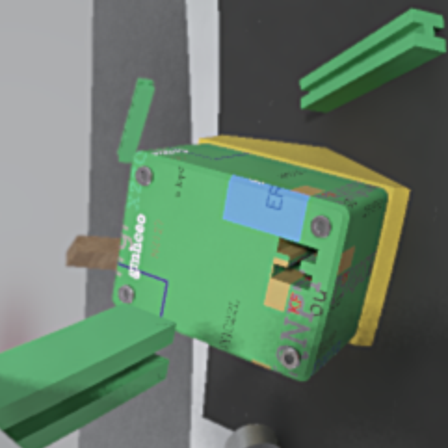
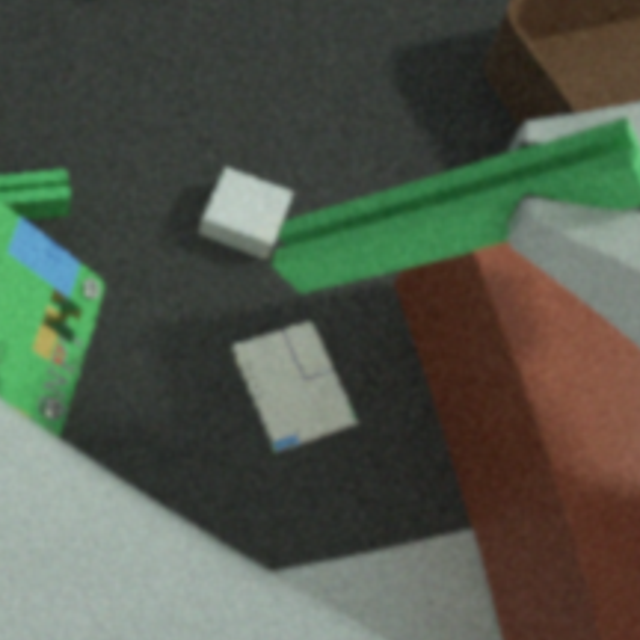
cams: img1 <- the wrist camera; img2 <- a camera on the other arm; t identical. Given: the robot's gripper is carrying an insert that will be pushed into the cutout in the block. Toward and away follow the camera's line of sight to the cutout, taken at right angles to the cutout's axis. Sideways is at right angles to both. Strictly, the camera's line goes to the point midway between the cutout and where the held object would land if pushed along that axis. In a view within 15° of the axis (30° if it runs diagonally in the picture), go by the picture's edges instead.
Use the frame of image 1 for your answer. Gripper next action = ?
It's lined up and straight, so guide it straight in.

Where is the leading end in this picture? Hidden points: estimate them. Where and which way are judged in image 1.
(145, 340)

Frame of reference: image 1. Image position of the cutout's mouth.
(294, 263)

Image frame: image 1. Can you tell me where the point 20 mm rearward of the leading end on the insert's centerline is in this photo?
(66, 379)

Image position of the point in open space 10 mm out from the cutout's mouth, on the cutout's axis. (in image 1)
(277, 272)

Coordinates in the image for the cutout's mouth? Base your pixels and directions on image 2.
(63, 316)

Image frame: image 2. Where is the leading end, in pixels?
(290, 257)

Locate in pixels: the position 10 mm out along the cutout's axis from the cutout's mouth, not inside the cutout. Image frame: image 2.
(93, 308)

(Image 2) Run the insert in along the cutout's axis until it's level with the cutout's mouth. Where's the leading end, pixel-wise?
(63, 316)

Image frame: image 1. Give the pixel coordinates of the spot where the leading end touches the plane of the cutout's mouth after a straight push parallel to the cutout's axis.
(294, 264)
